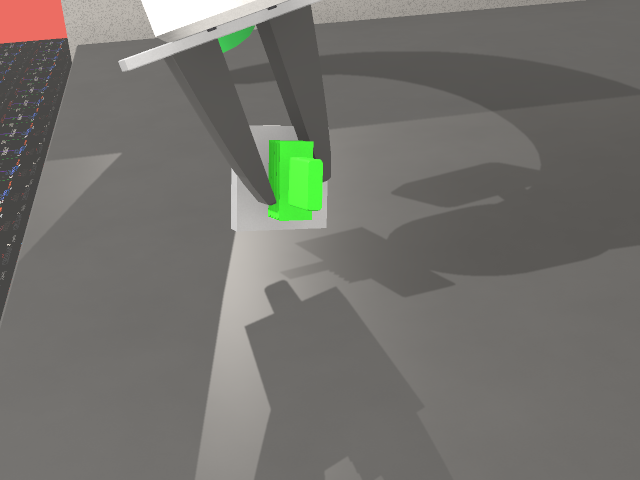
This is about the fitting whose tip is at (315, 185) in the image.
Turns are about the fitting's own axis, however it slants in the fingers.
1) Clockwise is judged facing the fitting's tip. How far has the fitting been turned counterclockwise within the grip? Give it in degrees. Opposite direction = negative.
-22
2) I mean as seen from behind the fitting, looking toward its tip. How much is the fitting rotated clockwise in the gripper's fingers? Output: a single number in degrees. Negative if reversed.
-22
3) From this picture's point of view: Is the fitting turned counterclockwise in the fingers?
No
